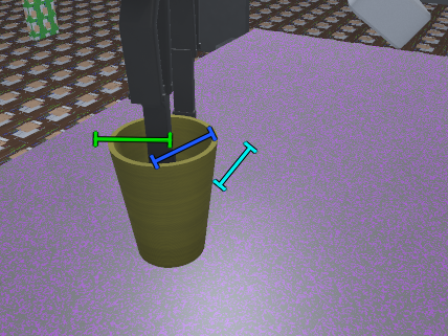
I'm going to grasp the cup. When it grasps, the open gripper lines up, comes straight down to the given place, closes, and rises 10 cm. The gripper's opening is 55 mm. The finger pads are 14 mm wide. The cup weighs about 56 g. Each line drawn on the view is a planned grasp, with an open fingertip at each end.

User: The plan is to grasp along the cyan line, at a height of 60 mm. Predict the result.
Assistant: A finger hits the cup on the way in.
